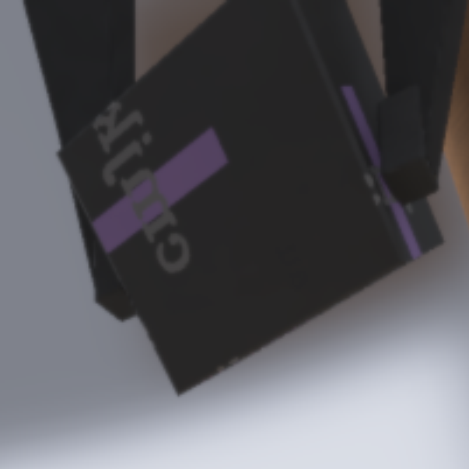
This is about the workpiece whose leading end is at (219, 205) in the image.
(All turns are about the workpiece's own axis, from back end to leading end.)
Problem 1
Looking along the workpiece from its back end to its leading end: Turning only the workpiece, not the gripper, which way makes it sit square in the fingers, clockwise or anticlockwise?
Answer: anticlockwise
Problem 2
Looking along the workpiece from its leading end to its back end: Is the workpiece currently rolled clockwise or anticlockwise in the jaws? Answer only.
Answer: anticlockwise
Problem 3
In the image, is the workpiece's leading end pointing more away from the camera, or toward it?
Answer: toward
